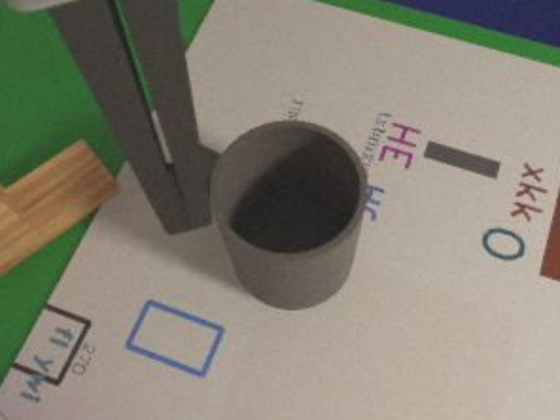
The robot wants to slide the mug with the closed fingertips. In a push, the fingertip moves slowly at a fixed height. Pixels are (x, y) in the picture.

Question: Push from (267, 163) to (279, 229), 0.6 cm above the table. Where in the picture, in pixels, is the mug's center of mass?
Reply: (281, 222)

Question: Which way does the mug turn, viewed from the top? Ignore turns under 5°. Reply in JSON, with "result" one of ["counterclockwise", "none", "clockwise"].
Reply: {"result": "none"}
